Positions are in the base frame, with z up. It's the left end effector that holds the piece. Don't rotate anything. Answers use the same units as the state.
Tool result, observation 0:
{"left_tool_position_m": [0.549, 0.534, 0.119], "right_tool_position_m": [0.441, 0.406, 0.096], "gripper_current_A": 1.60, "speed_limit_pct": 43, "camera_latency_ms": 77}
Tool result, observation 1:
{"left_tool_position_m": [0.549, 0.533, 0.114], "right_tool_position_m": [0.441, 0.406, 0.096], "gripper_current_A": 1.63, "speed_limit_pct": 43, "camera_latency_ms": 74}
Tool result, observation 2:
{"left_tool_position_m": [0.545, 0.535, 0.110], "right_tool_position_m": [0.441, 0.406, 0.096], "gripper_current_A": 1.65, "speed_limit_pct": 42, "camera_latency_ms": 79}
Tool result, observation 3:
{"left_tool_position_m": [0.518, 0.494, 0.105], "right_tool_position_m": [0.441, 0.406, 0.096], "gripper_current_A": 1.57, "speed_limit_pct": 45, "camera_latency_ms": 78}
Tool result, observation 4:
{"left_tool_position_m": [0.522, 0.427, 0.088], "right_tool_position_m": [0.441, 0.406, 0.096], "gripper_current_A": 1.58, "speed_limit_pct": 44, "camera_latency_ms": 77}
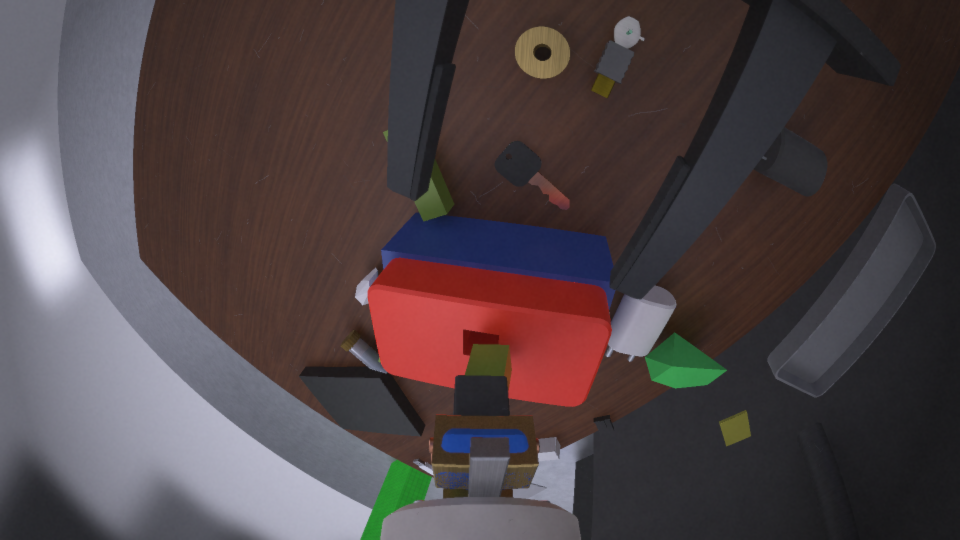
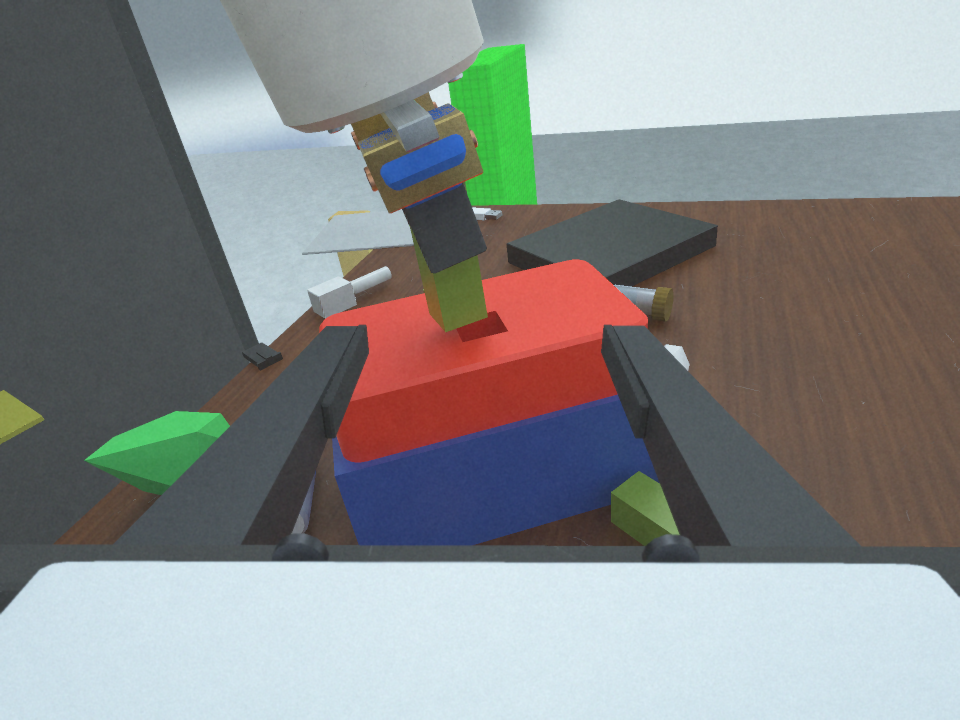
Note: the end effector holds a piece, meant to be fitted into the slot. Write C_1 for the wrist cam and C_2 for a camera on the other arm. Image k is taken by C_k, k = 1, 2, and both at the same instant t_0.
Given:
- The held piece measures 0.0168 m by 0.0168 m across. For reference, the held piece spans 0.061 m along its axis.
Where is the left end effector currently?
[0.522, 0.427, 0.088]
